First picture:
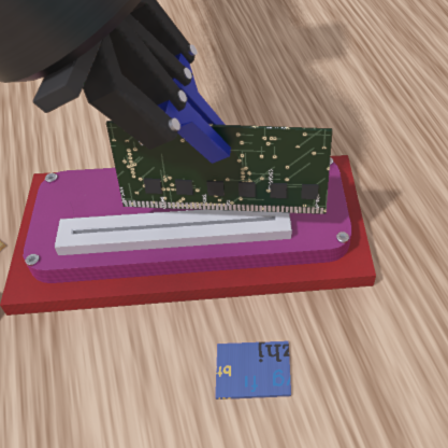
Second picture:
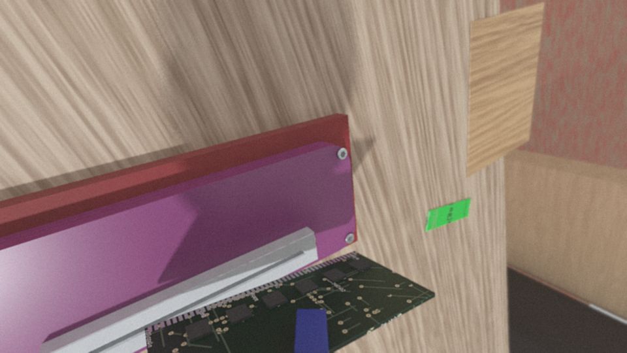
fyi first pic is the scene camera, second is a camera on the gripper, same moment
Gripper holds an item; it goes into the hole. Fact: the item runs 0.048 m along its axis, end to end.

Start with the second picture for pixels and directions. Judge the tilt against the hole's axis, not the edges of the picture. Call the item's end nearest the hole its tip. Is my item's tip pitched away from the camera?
Yes.
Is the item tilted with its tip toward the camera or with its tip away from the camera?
It's tilted 8° with its tip away from the camera.
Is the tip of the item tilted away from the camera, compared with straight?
Yes
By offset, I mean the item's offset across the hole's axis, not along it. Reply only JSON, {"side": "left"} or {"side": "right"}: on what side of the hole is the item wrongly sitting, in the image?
{"side": "right"}
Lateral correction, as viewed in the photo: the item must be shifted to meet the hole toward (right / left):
Left
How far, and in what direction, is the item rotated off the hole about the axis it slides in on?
8 degrees clockwise
